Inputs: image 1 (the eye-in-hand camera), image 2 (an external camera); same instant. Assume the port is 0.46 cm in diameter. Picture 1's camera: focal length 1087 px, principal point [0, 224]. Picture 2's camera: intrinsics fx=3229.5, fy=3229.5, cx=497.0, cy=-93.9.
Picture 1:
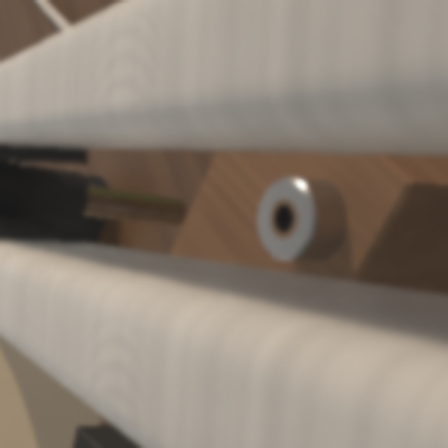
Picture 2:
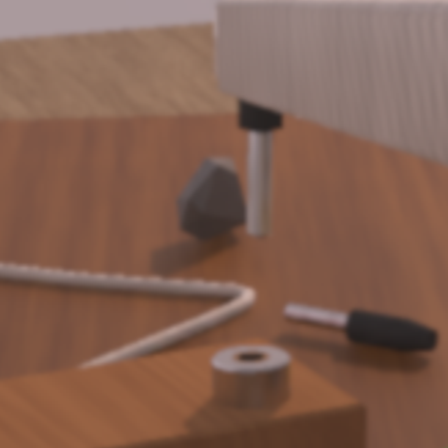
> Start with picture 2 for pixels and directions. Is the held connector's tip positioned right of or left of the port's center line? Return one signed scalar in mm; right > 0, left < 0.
1.8

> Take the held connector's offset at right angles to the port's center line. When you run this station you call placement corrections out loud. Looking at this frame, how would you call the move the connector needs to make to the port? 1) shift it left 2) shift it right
1

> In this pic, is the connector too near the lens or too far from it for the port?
Too near

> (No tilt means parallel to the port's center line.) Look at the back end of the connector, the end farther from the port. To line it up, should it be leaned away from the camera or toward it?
Toward it

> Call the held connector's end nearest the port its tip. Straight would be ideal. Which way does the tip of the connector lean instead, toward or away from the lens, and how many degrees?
Toward the lens, 3°

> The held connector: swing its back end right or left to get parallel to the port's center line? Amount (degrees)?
Left, 2°
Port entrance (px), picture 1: [283, 218]
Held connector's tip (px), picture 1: [181, 212]
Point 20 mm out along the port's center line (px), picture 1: [178, 213]
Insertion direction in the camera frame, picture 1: [0.89, 0.04, 0.45]
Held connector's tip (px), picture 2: [259, 235]
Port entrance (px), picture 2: [250, 357]
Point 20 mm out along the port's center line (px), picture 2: [248, 239]
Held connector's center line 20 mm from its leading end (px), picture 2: [260, 114]
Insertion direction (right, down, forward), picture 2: [0.00, 0.98, 0.18]
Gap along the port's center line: 20.9 mm
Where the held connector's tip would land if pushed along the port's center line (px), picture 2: [261, 358]
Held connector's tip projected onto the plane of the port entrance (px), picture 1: [293, 218]
